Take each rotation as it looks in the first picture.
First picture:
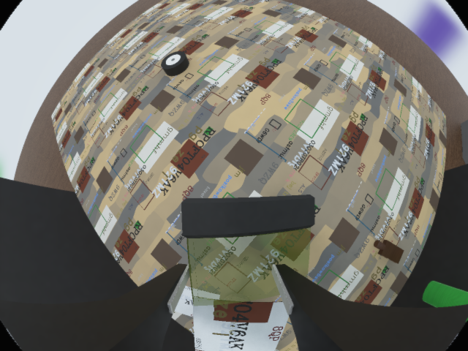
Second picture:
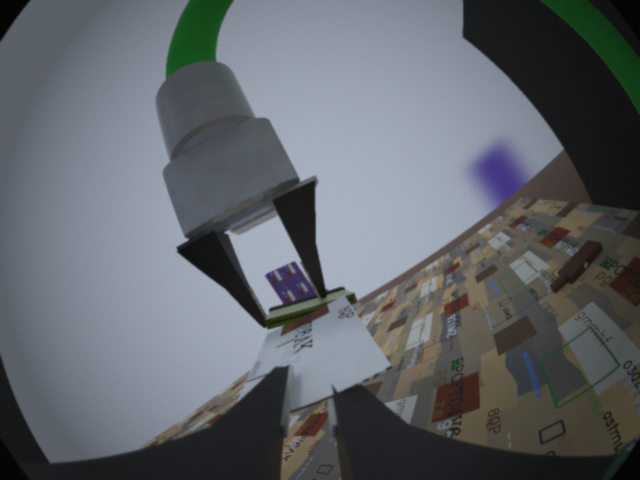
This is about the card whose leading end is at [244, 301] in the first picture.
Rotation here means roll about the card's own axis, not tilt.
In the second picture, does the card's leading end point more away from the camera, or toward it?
Away
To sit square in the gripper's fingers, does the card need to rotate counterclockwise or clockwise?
Counterclockwise
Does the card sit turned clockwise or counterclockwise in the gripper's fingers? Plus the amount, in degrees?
27° clockwise
